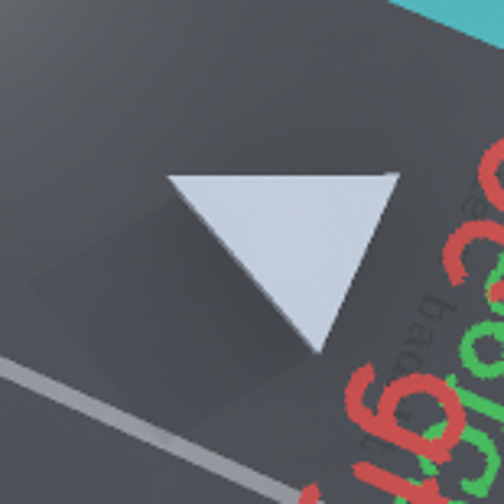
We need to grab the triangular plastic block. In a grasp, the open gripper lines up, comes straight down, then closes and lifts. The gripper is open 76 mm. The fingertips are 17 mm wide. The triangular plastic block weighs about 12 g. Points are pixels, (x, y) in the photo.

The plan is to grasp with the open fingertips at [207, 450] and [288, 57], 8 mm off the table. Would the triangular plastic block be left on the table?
No
